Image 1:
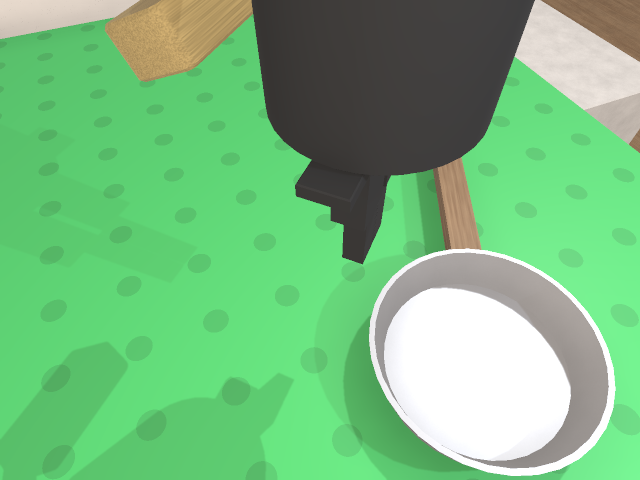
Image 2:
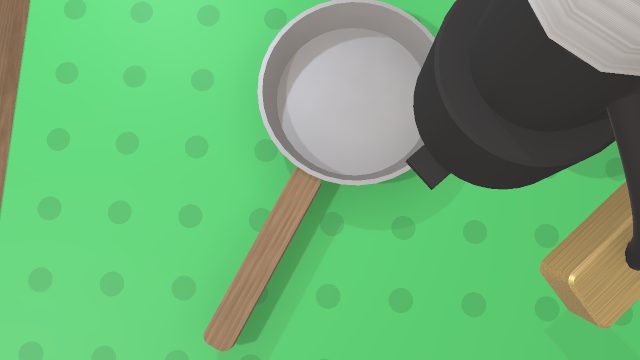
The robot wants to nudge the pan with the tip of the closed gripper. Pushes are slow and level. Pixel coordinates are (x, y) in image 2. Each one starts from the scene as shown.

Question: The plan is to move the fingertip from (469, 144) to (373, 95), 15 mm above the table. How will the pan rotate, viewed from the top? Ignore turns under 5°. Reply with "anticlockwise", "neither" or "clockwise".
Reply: anticlockwise

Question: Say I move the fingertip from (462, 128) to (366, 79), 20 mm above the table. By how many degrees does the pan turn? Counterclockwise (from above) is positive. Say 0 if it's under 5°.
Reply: 19
